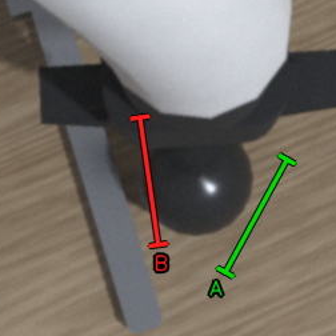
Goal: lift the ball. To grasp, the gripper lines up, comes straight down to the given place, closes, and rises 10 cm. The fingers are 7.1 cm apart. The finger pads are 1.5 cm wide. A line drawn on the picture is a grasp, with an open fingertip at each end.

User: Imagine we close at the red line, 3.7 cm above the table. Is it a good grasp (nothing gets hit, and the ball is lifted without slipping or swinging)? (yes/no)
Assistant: no
